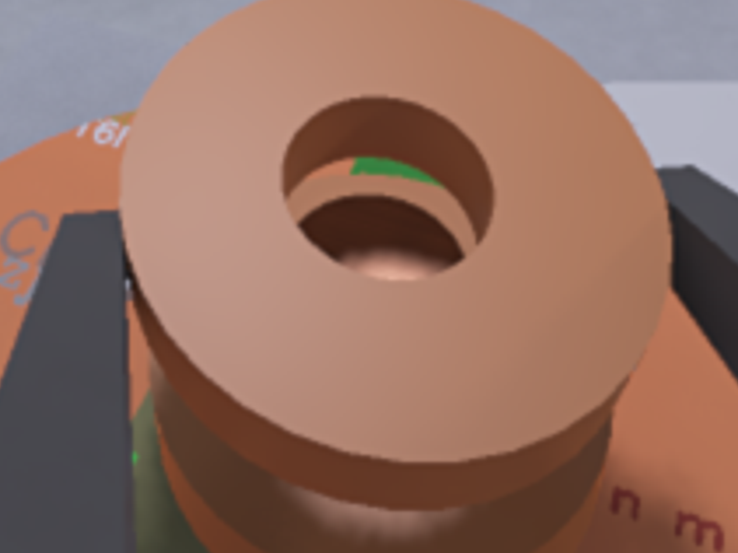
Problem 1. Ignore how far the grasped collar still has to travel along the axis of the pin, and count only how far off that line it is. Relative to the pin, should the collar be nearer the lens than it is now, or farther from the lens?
Farther
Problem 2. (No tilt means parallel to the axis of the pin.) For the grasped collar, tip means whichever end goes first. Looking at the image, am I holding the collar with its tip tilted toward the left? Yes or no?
Yes
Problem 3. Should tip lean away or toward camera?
toward
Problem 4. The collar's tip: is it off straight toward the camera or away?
Away, by 8°.
